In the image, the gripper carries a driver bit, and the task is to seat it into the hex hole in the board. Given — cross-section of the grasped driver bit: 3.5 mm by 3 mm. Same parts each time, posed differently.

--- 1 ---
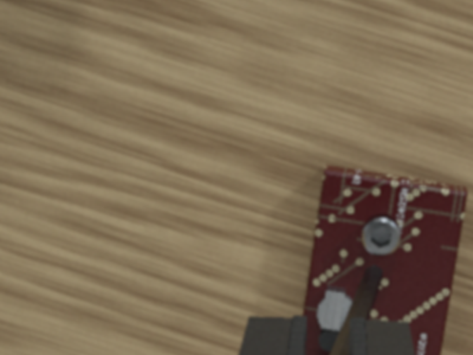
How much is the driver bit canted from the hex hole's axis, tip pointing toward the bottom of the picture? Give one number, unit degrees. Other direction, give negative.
0
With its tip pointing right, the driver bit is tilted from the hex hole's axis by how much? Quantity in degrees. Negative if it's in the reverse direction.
4
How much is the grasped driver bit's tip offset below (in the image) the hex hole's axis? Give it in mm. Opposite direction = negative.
2.9
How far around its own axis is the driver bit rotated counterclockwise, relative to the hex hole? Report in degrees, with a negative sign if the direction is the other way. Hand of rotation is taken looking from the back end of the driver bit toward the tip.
7
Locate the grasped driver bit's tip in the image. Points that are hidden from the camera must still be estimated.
(374, 274)
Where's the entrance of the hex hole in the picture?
(381, 237)
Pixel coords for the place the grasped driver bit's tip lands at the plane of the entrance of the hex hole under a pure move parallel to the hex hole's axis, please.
(376, 252)

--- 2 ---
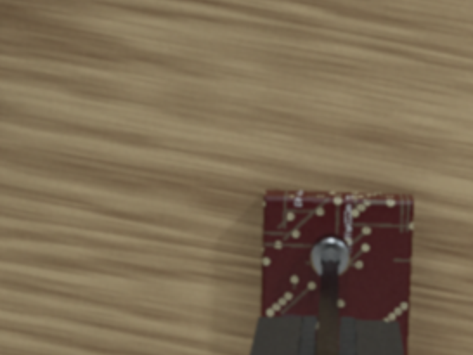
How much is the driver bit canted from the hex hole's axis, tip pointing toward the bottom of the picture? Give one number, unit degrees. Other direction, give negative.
0
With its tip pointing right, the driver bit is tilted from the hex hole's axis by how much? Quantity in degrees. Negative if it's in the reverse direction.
0
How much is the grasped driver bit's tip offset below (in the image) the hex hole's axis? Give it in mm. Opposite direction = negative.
0.0
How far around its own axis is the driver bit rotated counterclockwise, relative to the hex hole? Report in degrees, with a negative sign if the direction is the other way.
0
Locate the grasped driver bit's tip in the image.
(330, 268)
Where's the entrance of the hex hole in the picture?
(330, 259)
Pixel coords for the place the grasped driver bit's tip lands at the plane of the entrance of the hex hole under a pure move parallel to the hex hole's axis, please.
(330, 259)

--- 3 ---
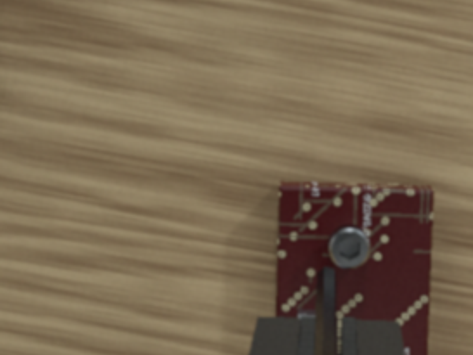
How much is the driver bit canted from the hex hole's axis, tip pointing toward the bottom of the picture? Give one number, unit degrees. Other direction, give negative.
-2
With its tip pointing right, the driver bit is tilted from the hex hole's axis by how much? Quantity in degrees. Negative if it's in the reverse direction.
2
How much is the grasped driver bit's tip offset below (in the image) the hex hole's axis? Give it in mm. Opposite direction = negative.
4.7
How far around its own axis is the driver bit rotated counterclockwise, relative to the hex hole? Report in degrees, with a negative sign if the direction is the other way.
17
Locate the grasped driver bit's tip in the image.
(326, 275)
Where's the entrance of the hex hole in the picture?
(349, 249)
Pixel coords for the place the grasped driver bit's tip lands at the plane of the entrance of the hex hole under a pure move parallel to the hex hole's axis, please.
(326, 275)

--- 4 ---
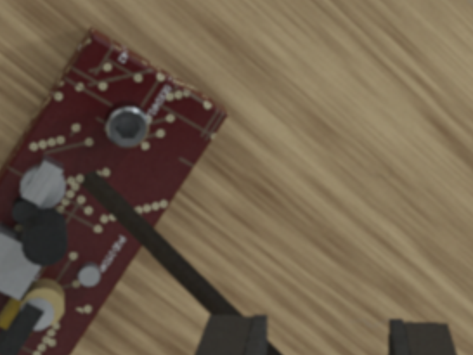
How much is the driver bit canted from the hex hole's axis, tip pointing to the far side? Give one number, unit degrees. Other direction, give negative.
-20
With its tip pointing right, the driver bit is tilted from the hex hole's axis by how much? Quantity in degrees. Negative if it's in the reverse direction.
-23
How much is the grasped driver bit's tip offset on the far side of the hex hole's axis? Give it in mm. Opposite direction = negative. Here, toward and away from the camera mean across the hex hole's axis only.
3.2
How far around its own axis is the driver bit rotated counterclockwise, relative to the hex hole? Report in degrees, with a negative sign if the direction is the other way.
14
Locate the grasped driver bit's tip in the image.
(90, 179)
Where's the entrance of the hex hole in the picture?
(128, 128)
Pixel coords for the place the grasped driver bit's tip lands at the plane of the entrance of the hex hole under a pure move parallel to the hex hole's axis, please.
(87, 154)

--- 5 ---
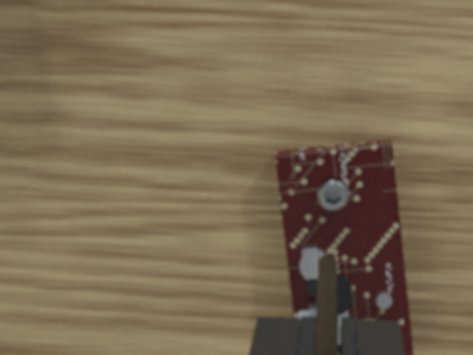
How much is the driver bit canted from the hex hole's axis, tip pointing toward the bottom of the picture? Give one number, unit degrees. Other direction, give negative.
-1
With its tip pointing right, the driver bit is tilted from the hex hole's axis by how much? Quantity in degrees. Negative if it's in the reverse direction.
0
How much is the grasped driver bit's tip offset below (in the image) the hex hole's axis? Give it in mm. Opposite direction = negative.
-1.8
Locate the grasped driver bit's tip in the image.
(327, 262)
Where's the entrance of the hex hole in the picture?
(333, 196)
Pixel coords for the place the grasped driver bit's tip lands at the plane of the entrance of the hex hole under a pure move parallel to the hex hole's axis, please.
(329, 188)

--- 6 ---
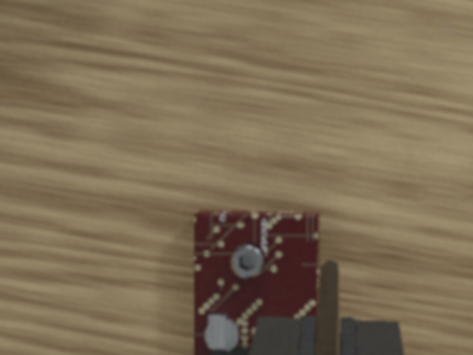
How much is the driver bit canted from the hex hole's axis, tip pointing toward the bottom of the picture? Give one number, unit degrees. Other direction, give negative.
-6
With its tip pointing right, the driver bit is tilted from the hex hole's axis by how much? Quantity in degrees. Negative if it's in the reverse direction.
-3
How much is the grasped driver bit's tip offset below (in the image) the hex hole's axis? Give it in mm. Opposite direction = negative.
-6.5
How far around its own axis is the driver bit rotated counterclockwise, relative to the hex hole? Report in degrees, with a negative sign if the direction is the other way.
11
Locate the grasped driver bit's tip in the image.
(330, 268)
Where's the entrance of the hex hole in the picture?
(247, 262)
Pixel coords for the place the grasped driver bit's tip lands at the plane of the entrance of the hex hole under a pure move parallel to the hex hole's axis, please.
(343, 233)

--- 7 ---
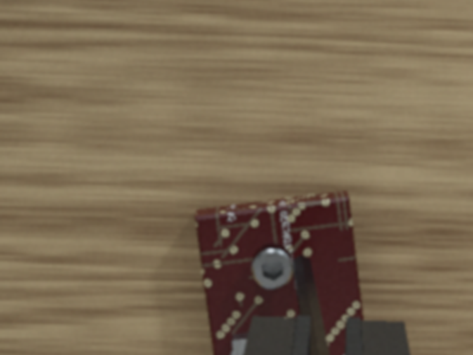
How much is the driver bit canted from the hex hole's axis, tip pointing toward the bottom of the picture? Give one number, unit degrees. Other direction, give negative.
-2
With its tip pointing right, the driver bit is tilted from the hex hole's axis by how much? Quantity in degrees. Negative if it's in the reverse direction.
-1
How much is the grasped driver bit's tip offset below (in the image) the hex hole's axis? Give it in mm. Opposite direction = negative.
-1.0
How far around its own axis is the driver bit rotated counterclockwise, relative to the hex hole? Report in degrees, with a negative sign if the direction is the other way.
-6
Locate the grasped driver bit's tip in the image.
(301, 263)
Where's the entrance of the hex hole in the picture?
(272, 269)
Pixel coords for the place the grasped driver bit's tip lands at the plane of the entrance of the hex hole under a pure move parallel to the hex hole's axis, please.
(301, 263)
